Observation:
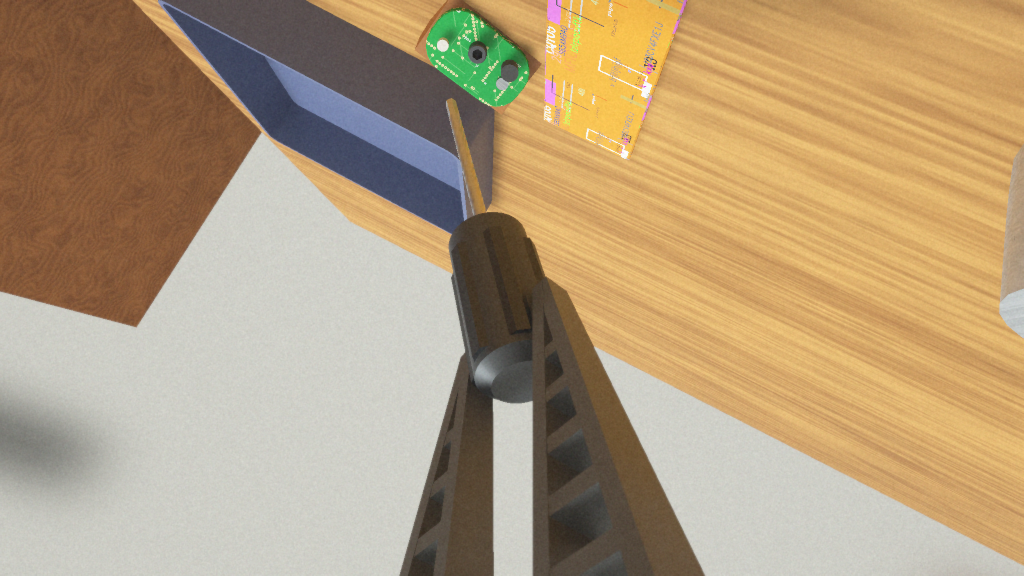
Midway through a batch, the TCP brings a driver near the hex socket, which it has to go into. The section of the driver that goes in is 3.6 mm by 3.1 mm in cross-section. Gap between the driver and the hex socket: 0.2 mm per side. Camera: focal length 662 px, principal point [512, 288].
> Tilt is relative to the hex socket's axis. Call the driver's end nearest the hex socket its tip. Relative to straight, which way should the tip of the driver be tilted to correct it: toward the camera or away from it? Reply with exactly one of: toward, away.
away
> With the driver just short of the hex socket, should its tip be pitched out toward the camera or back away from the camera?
Back away from the camera
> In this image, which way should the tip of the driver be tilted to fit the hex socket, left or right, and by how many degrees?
Right, 12 degrees
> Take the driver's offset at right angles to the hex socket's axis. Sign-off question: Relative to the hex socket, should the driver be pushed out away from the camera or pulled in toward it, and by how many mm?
In toward the camera, 6.0 mm
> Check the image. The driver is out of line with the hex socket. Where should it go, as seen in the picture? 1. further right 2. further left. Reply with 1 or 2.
1
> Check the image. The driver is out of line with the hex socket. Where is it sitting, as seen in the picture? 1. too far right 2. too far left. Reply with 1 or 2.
2
